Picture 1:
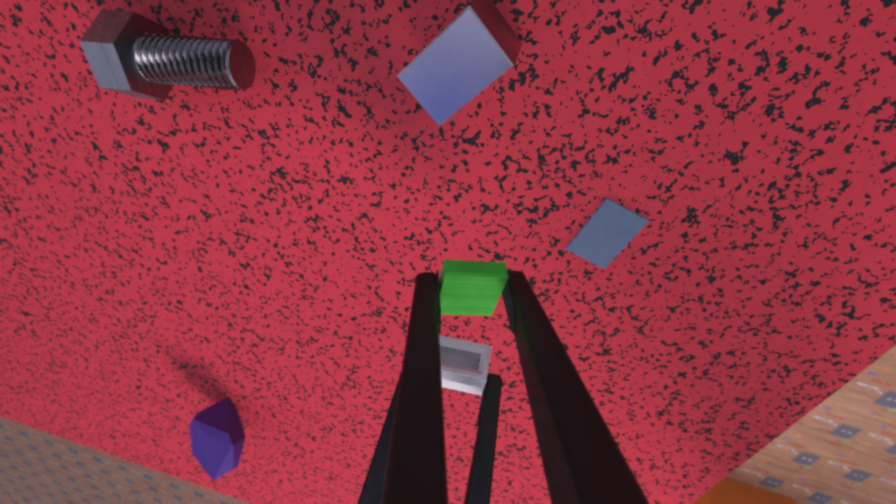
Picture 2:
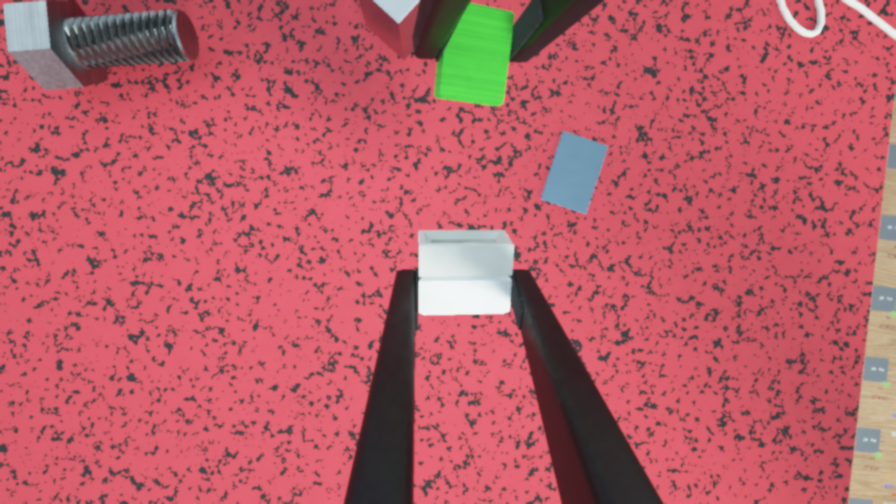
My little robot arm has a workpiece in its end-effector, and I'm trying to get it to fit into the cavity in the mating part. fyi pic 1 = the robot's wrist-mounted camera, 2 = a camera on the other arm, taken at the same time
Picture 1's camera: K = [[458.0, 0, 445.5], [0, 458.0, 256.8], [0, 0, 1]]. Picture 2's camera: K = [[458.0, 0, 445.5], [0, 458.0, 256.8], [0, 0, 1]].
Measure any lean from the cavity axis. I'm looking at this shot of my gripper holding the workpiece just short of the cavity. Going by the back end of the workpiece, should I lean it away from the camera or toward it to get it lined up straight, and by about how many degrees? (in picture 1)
Toward the camera, 5°

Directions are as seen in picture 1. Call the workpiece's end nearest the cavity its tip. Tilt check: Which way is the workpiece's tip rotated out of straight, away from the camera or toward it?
The tip is rotated 5° toward the camera.

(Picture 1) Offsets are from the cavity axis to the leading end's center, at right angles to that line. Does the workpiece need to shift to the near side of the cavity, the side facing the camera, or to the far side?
near

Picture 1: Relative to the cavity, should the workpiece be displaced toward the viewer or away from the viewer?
Toward the viewer

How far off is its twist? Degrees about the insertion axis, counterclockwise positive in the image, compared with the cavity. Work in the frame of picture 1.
+14

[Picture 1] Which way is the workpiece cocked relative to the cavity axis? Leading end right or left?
Left

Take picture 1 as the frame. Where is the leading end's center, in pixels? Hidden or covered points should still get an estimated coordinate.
(462, 308)

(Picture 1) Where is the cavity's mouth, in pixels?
(455, 355)

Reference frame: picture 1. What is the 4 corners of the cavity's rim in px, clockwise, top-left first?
(433, 342), (481, 352), (478, 368), (429, 358)

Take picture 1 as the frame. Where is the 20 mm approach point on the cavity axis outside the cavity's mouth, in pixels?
(458, 336)

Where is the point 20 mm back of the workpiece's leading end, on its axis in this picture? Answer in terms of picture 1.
(473, 276)

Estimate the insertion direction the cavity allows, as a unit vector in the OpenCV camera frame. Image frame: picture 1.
[-0.03, 0.53, 0.85]

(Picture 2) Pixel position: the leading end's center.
(468, 102)

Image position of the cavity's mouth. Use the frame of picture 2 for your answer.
(464, 236)

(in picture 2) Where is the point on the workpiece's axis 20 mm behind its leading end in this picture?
(476, 26)

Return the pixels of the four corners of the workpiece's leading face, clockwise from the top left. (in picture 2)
(437, 98), (441, 97), (499, 105), (493, 106)

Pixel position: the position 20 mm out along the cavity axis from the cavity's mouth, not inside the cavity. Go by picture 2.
(466, 173)

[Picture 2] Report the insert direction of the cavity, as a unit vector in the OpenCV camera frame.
[-0.02, 0.94, 0.35]

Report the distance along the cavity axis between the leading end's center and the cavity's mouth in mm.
40.1 mm

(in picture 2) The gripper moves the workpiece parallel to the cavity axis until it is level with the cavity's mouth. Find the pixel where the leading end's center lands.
(464, 234)

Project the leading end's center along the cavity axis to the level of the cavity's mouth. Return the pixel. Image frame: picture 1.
(457, 350)

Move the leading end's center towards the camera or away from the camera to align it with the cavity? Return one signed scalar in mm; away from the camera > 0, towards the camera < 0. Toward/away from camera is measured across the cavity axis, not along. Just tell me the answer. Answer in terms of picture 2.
-2.2

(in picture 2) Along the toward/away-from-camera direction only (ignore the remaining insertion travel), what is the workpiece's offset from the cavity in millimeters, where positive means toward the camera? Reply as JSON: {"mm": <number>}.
{"mm": -2.2}
